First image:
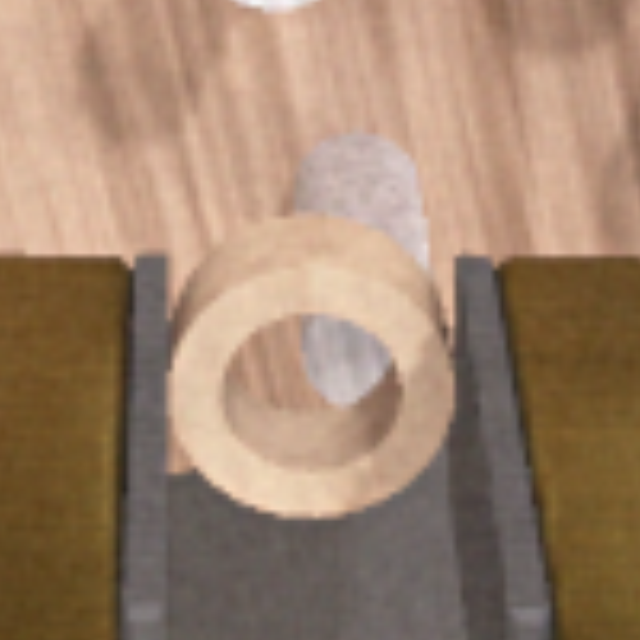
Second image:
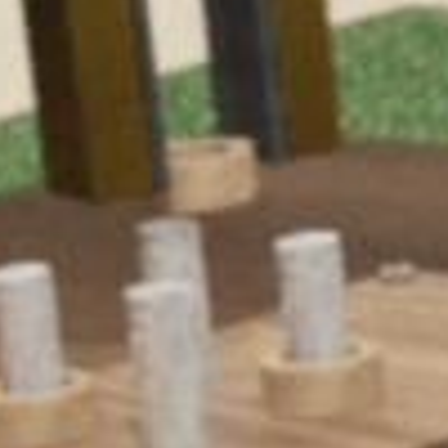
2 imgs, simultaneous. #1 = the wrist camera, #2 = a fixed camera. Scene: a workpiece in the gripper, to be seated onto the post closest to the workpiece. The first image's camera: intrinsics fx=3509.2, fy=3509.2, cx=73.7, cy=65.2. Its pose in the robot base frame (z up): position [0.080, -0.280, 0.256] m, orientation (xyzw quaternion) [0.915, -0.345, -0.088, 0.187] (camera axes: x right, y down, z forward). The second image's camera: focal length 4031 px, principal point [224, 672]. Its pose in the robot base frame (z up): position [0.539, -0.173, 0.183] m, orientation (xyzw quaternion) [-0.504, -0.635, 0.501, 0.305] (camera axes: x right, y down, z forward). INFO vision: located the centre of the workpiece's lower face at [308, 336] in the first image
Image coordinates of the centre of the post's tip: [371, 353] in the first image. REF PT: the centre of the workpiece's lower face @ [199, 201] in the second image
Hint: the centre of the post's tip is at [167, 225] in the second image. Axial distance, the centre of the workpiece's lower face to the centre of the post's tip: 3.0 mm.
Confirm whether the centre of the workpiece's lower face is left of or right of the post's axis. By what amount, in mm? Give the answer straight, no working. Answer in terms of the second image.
4.8 mm right

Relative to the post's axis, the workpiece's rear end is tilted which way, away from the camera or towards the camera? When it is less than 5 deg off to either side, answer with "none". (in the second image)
none

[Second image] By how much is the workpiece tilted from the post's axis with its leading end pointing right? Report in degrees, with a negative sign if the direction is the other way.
0.0

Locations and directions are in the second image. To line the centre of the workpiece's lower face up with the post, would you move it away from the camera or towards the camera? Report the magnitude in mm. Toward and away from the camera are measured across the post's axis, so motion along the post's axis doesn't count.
0.4 mm away

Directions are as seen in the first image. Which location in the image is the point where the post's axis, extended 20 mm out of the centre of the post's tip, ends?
[388, 524]

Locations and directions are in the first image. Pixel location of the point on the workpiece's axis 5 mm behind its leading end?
[310, 377]

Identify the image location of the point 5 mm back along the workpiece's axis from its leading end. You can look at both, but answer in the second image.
[195, 165]

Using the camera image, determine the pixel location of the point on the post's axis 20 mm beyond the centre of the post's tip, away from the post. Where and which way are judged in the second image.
[149, 83]

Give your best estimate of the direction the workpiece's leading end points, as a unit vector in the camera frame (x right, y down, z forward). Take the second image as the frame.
[0.12, 0.94, 0.31]

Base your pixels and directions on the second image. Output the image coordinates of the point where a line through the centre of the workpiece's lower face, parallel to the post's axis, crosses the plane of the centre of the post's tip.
[201, 222]

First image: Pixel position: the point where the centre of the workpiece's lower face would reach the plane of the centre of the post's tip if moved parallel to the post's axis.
[306, 313]

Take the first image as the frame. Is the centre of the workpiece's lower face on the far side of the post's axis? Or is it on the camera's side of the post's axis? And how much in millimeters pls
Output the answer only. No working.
3.0 mm to the camera's side
